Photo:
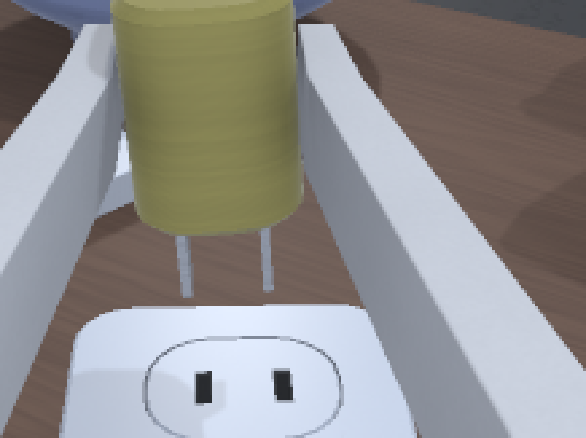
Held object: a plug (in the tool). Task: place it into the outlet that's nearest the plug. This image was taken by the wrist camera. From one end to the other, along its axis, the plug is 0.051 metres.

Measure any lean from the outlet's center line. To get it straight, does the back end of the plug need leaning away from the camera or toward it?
Toward the camera
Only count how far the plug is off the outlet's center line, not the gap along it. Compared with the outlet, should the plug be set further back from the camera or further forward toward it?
Further forward
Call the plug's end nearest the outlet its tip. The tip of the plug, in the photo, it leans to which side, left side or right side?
right
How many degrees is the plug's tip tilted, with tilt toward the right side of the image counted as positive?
4°
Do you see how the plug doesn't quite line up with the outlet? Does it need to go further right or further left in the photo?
It needs to go further right.
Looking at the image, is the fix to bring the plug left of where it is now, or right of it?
The fix is to bring it right.
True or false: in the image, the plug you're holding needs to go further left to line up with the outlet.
False
